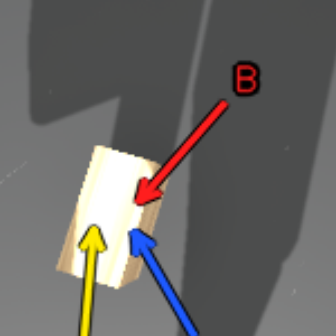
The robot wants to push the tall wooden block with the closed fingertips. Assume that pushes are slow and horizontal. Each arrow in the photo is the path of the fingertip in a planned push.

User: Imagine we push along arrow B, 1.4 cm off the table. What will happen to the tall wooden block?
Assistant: It slides along with almost no turn.
